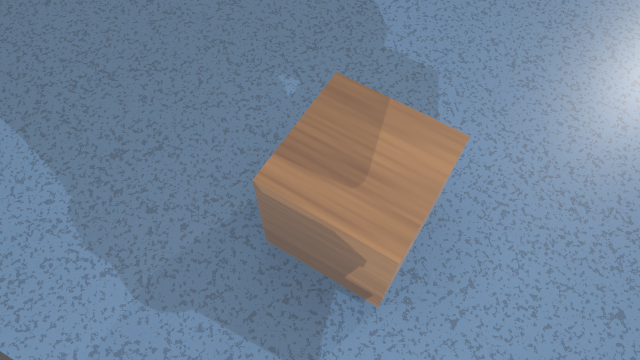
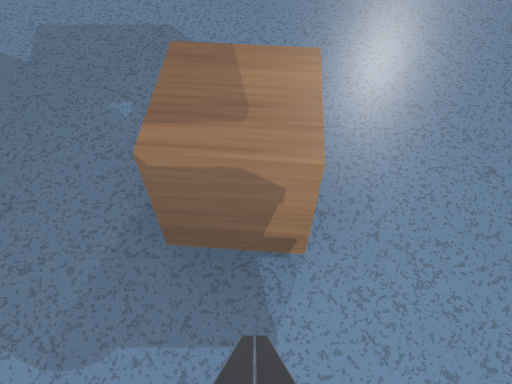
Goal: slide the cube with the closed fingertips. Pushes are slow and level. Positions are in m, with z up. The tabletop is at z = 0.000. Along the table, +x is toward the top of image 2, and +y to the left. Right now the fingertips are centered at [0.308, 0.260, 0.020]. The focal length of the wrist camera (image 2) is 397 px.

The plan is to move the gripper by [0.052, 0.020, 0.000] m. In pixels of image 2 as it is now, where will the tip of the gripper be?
[191, 193]

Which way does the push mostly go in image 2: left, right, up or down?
up

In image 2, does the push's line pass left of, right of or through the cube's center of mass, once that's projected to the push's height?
Left of it

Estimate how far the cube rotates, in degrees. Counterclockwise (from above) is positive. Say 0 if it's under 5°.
-18
